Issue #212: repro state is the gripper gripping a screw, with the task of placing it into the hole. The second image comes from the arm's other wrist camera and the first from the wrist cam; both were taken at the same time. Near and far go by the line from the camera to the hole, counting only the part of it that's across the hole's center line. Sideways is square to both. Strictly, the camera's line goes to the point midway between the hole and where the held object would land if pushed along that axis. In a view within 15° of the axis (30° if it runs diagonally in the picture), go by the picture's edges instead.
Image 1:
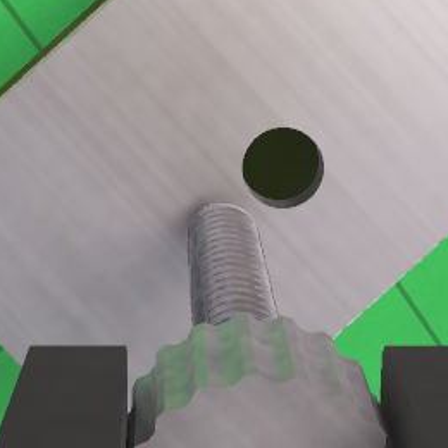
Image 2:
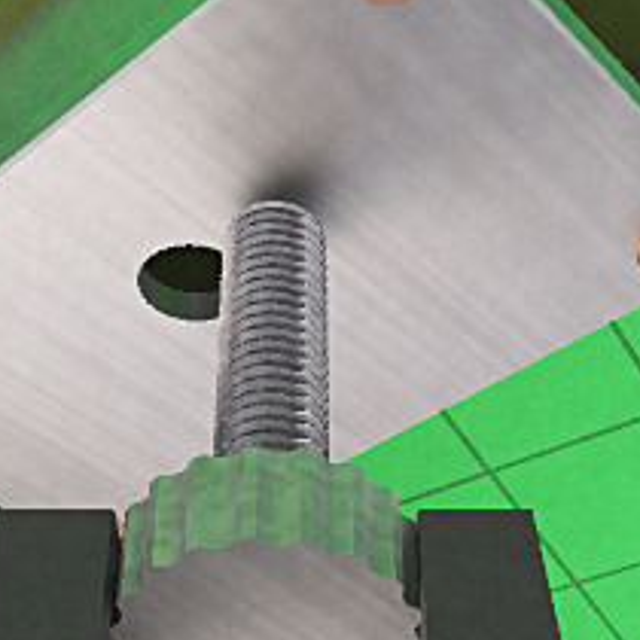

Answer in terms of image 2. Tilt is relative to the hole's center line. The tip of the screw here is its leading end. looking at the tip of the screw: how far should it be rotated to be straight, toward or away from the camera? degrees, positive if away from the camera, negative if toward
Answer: -8°
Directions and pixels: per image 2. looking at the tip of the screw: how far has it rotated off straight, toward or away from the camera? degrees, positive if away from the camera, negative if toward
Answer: +8°
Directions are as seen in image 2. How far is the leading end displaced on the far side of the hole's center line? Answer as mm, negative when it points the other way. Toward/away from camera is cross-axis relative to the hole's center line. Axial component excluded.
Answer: -7.3
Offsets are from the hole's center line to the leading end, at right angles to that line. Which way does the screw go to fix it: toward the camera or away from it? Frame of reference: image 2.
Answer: Away from the camera, 7.3 mm.
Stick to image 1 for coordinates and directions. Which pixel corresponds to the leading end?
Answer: (222, 234)
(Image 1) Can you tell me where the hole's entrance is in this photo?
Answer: (283, 168)
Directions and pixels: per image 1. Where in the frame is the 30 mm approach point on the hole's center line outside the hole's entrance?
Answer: (339, 273)
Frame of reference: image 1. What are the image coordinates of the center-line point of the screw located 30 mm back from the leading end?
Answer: (250, 420)
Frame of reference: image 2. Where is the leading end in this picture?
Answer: (275, 240)
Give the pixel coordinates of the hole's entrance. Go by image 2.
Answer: (193, 284)
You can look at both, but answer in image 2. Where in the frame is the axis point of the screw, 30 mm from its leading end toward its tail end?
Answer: (269, 536)
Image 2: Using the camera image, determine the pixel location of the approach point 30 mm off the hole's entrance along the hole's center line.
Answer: (173, 601)
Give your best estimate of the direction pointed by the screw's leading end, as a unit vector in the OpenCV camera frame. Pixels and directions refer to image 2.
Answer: [0.00, -0.77, 0.64]
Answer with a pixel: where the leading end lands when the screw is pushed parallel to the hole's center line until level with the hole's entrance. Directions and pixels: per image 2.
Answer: (275, 224)
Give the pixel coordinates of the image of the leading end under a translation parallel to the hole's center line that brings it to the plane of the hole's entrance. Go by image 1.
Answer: (221, 229)
